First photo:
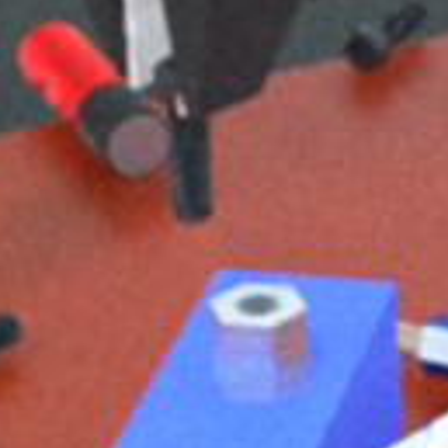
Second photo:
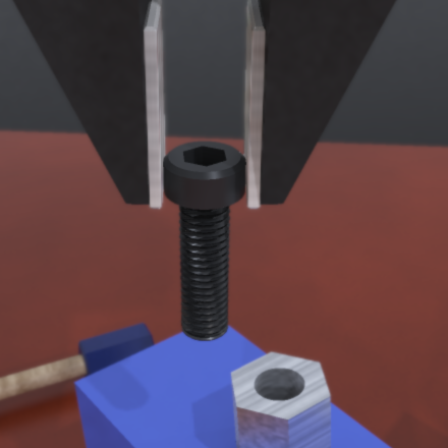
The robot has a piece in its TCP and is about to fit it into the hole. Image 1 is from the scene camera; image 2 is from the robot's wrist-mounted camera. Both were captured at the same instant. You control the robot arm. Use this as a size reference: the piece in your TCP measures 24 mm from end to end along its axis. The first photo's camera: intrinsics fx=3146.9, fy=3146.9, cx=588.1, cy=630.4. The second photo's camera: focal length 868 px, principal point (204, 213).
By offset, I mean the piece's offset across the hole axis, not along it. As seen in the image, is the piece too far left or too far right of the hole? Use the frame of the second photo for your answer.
Too far left
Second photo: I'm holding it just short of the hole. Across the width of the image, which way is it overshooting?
To the left.
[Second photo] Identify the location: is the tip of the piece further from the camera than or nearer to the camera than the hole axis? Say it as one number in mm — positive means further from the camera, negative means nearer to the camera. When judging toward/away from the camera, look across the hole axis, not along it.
-3.5
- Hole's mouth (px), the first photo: (257, 304)
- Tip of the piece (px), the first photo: (192, 214)
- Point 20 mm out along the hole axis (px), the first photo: (249, 177)
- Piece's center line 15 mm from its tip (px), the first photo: (188, 121)
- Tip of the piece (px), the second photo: (204, 327)
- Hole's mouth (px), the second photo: (279, 383)
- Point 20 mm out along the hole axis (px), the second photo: (273, 256)
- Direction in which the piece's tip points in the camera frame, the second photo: [0.00, 0.87, 0.49]
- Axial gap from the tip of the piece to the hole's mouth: 12.4 mm
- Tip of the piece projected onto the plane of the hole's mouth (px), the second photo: (211, 405)
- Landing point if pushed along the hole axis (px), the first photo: (198, 292)
